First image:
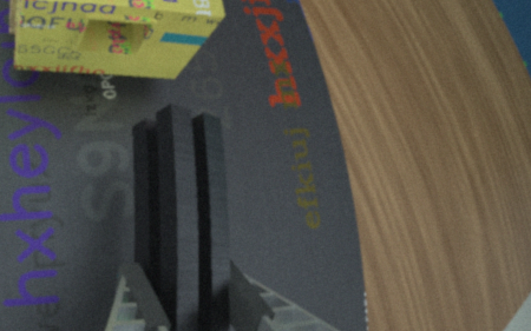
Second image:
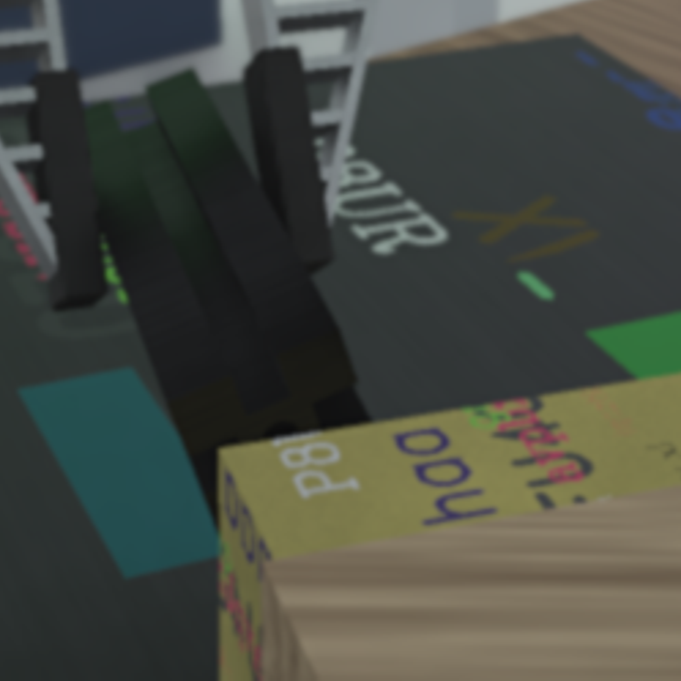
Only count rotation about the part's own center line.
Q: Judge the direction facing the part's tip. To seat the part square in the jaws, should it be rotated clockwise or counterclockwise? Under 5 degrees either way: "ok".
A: Clockwise

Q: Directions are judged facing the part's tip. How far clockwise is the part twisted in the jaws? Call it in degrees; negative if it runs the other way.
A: -18

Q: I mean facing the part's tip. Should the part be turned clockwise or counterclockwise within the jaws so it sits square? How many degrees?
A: 18 degrees clockwise

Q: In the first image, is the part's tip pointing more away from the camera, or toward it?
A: Away
